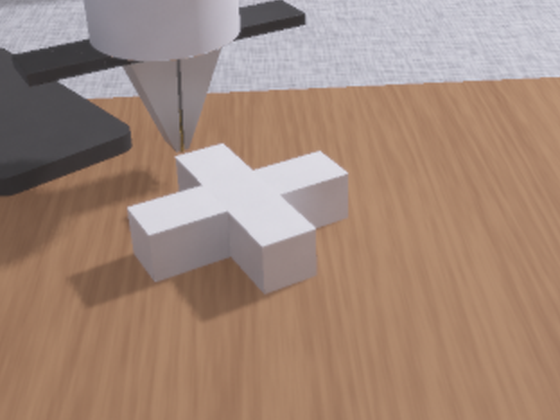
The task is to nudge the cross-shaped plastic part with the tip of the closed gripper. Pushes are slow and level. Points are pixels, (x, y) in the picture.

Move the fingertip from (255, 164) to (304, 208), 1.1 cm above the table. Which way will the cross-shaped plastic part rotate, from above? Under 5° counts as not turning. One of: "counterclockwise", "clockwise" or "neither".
clockwise
